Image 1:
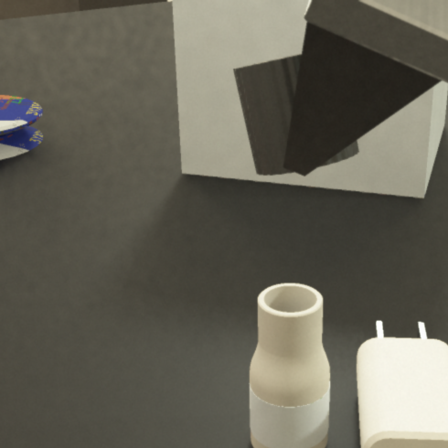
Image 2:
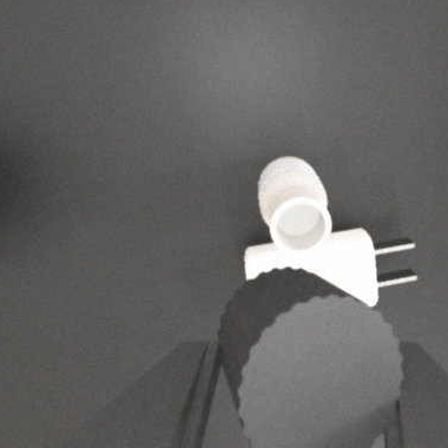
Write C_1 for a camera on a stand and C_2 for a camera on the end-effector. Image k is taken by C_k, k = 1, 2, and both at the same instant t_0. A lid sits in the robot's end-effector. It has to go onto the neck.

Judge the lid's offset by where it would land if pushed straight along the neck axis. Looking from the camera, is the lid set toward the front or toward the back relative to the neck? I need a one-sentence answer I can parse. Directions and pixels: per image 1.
It is set toward the front.
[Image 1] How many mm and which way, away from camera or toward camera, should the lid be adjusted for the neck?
7.9 mm away from the camera.
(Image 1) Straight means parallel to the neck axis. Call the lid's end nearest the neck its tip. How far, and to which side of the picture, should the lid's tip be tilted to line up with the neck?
13° to the left
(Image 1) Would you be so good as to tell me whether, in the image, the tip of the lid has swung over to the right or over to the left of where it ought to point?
It has swung 13° over to the right.
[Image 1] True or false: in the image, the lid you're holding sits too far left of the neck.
False
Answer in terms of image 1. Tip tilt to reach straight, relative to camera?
13° away from the camera.
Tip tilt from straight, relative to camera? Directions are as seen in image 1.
13° toward the camera.
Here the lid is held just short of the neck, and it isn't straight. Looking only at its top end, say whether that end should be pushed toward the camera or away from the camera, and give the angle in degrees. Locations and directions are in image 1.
Toward the camera, 13°
